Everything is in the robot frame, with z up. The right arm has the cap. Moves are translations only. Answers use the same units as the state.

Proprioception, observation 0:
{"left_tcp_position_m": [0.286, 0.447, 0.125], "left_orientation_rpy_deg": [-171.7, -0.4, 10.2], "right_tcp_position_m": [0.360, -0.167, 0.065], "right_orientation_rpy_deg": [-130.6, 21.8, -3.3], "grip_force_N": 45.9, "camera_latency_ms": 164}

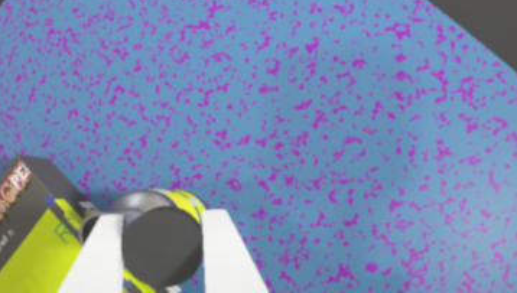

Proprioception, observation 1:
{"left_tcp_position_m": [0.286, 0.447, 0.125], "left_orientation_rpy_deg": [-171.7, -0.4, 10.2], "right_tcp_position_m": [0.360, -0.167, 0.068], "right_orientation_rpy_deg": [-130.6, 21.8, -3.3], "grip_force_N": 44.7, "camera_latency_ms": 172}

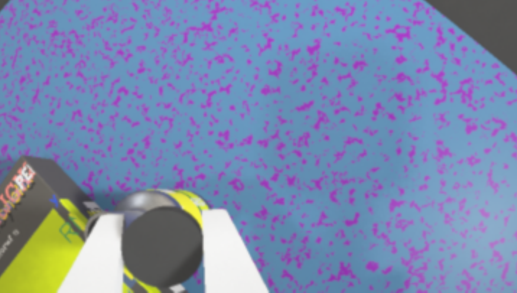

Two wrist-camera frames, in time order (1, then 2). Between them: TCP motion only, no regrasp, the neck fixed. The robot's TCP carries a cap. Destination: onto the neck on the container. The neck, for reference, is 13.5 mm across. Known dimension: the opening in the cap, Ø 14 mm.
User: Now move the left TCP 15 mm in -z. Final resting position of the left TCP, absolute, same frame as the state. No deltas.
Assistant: [0.286, 0.447, 0.110]
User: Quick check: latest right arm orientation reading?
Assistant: [-130.6, 21.8, -3.3]
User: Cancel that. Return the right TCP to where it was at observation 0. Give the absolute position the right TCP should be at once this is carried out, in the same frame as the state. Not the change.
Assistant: [0.360, -0.167, 0.065]
